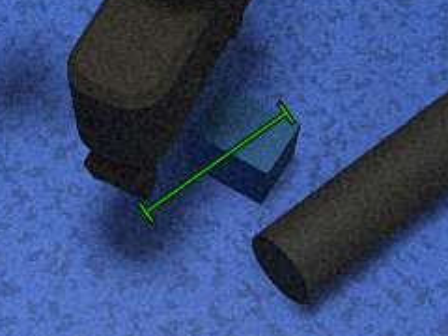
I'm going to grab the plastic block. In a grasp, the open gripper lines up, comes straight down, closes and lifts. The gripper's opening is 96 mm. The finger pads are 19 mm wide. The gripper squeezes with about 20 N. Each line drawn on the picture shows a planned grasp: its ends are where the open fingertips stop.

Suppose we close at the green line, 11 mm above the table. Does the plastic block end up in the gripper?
Yes
